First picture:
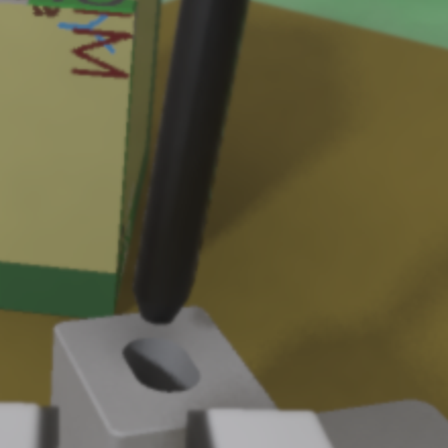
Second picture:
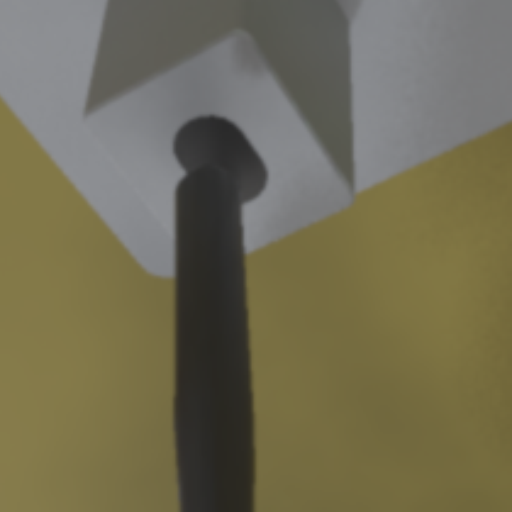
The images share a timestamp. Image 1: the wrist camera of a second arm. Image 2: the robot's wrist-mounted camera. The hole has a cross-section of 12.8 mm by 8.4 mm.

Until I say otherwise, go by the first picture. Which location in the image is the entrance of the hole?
(161,364)
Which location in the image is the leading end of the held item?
(158,311)
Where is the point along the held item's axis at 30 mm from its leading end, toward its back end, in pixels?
(201,80)
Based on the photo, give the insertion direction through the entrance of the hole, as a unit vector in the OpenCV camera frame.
[-0.04, 0.84, 0.54]
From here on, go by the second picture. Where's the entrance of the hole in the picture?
(220,161)
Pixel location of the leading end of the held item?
(207,191)
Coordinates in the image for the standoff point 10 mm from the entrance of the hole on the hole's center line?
(216,216)
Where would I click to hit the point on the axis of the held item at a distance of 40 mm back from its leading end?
(215,456)
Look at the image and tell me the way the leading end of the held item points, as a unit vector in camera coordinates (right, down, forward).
[0.01, -0.72, 0.69]
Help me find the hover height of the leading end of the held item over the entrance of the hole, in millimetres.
7.0 mm
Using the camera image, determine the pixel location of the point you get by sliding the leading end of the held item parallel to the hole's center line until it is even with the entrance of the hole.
(211,153)
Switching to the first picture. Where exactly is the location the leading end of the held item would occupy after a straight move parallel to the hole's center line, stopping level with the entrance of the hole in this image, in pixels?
(154,358)
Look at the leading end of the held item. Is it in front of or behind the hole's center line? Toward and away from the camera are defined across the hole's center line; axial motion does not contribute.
Behind
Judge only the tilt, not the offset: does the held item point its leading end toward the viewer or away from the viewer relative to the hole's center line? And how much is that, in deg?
Toward, 1°
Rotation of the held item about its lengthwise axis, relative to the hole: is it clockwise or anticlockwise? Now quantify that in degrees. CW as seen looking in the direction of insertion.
Clockwise, 30°
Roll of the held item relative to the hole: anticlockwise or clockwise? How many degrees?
Clockwise, 30°
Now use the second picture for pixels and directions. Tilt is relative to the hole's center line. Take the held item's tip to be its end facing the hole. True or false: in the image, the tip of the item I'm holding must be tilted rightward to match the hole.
True
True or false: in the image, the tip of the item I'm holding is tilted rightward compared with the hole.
False
